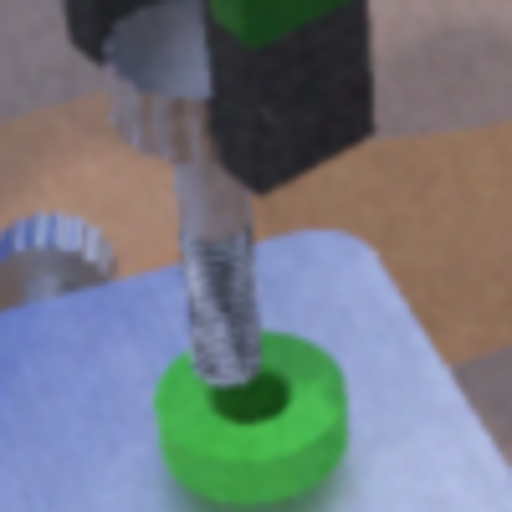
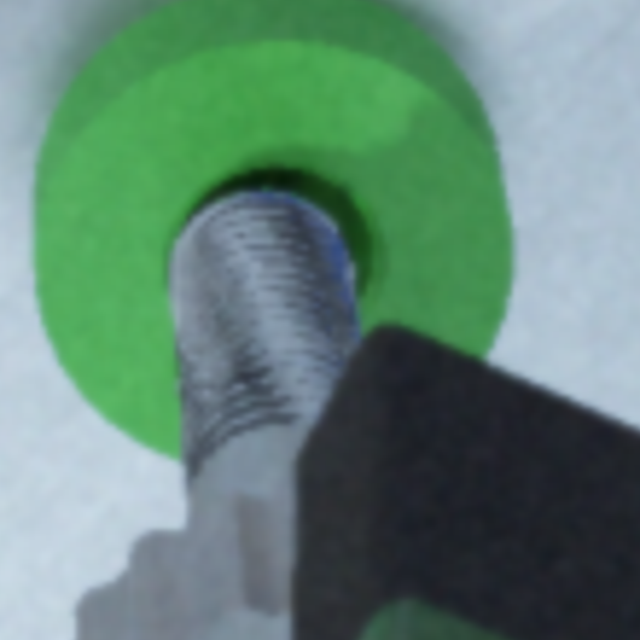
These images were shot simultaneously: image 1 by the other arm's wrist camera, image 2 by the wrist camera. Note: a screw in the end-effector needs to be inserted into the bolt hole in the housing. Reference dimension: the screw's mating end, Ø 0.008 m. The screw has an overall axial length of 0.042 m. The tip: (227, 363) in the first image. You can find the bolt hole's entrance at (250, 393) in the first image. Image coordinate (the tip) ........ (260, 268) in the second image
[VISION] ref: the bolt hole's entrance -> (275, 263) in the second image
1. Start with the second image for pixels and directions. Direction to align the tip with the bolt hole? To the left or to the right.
Right

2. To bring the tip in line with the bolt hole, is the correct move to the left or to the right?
Right

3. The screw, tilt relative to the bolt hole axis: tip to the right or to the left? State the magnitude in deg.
0°

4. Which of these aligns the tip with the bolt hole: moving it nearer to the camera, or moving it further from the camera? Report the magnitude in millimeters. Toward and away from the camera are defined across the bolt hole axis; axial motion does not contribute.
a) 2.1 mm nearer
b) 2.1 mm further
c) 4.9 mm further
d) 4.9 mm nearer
b

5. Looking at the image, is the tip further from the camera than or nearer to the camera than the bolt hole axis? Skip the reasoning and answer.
Nearer

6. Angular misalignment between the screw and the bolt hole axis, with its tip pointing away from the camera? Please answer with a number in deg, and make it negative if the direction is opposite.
-1

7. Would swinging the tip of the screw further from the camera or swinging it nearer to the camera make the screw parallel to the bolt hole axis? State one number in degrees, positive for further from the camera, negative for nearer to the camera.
+1
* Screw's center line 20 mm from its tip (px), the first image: (215, 219)
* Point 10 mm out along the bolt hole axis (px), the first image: (243, 325)
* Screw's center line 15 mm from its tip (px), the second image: (279, 445)
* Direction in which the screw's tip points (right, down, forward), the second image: [-0.07, -0.32, 0.95]
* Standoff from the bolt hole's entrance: 4.5 mm
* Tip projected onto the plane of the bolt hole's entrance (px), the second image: (256, 222)
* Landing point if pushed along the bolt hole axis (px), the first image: (230, 393)

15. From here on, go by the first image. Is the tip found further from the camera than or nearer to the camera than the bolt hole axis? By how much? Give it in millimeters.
0.4 mm further
